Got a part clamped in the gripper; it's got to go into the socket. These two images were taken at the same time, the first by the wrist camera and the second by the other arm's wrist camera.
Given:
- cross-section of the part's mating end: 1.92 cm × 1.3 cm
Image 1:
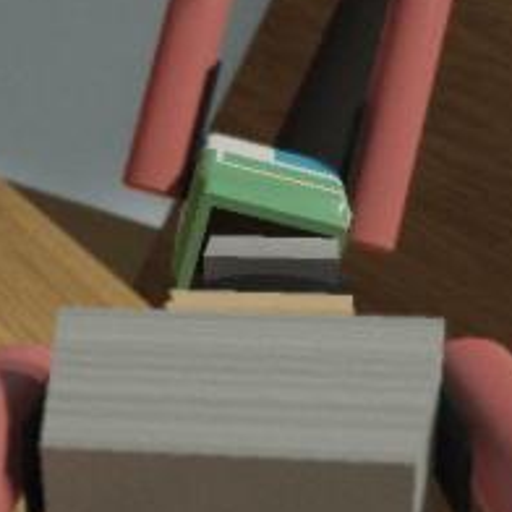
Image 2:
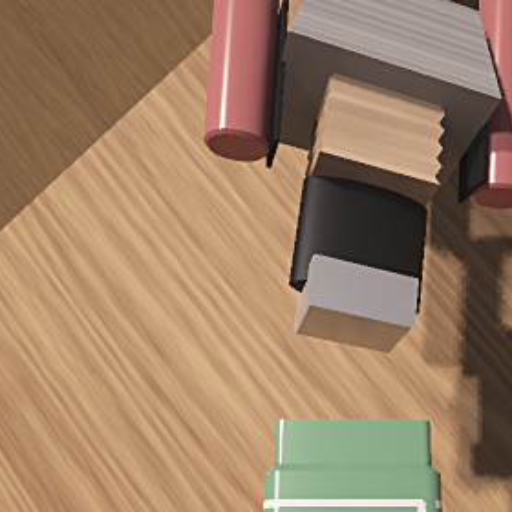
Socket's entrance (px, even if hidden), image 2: (352, 436)

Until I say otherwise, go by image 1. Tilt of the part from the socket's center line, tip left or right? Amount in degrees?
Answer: Right, 5°

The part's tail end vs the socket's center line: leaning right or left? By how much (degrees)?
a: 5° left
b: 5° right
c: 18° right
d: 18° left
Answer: a
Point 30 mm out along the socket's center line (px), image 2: (352, 288)
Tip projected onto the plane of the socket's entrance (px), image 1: (271, 232)
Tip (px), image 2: (351, 330)
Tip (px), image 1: (274, 275)
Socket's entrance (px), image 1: (261, 262)
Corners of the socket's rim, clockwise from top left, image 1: (211, 205), (334, 237), (308, 316), (189, 287)

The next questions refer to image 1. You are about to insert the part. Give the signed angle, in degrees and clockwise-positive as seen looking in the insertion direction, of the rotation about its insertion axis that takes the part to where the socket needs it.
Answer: +16°

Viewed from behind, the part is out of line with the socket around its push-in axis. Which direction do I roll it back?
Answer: Clockwise
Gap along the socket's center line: 18 mm
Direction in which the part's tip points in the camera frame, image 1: [0.10, -0.30, 0.95]

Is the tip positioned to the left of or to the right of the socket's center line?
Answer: Right

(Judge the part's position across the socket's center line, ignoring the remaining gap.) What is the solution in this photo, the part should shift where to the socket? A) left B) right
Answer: A
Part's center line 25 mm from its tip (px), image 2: (365, 210)

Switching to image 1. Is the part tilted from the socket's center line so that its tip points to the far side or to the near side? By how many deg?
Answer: Far side, 2°

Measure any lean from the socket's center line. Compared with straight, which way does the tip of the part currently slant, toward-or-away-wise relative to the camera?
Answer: Away from the camera
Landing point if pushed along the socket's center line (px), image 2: (351, 427)
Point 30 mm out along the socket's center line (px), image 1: (265, 343)

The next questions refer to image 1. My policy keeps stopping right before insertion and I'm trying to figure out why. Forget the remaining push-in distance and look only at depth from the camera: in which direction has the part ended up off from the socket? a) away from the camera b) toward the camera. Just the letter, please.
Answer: b

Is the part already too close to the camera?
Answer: Yes

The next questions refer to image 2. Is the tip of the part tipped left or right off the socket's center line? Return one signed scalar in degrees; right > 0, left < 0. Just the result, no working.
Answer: -6

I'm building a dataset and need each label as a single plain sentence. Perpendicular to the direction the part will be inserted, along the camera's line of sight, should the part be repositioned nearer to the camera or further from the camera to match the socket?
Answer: It should be repositioned further from the camera.

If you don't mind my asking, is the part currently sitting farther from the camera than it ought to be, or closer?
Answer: closer
